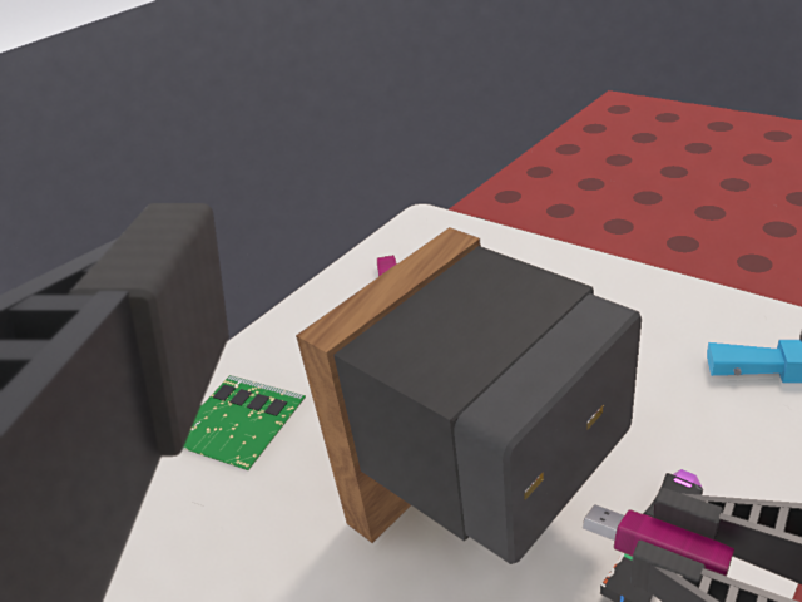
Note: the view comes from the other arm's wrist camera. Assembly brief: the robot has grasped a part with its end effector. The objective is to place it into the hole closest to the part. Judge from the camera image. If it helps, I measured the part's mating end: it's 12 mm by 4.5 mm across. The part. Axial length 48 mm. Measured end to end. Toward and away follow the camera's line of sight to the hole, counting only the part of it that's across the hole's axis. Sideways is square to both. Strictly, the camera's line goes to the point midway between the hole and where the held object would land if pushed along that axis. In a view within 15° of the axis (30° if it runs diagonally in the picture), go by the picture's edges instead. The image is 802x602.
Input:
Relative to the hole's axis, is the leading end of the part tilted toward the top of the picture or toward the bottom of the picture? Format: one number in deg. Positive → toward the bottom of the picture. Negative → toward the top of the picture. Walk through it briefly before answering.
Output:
Leading end at (588, 516)
30 mm back along its center line: (672, 548)
If it were straight, that would be at (666, 561)
The difference has a component of 14.5 px toward the top of the picture
At about 2.95 px/mm, that's 14.5 / 2.95 = 4.9 mm
Its back end leans asin(4.9 / 30) = 9° that way, so its leading end points toward the bottom of the picture
Answer: 9
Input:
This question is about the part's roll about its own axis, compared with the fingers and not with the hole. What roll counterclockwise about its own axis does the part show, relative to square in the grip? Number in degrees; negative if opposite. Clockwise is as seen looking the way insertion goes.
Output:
-24
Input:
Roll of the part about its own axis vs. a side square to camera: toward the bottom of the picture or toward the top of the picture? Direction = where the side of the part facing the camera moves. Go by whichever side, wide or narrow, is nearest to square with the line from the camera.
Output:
down
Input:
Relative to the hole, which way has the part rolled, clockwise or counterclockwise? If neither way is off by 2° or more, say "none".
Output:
clockwise
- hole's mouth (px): (533, 486)
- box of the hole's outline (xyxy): [524, 471, 543, 501]
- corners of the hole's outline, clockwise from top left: (543, 471), (543, 480), (524, 501), (524, 492)
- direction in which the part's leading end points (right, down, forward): [-0.84, -0.22, 0.49]
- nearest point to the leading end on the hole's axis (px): (588, 517)
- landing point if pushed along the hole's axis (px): (534, 484)
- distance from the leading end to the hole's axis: 0.9 mm
